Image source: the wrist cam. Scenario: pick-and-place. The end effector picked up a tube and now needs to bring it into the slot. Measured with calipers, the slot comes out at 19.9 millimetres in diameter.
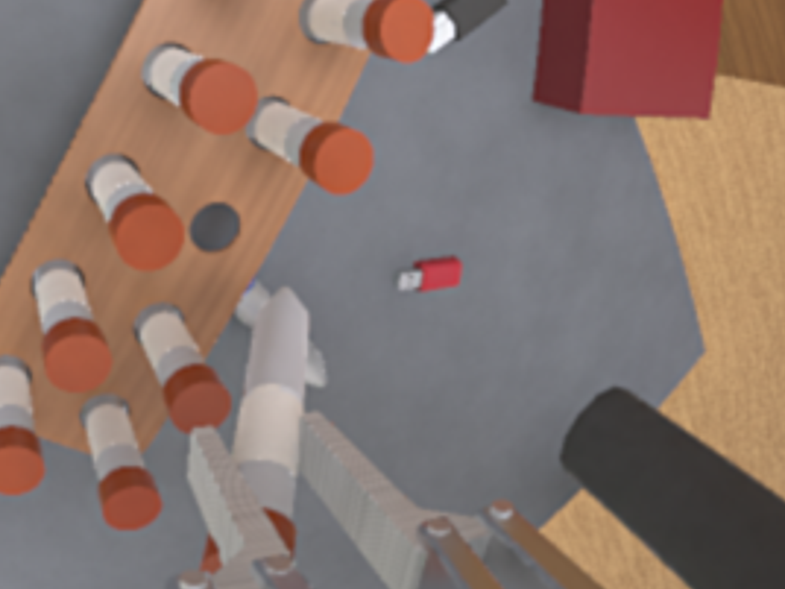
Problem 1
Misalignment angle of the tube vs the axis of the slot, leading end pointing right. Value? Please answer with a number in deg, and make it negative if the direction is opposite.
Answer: 23

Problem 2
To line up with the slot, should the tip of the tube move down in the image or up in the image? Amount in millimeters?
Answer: up, 7.2 mm

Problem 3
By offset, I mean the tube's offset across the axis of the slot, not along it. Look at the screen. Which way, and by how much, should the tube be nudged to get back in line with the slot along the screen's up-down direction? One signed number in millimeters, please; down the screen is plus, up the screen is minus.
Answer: -7.2 mm

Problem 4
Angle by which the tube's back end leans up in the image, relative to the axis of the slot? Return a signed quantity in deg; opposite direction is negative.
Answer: -12
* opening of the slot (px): (215, 228)
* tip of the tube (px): (285, 292)
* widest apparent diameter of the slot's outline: 55 px
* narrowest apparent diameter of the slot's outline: 48 px
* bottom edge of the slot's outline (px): (213, 253)
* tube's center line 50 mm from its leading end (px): (273, 399)
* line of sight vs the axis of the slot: 26 deg
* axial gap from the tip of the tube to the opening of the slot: 44.6 mm
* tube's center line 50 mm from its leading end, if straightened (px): (354, 365)
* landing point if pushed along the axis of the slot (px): (240, 244)
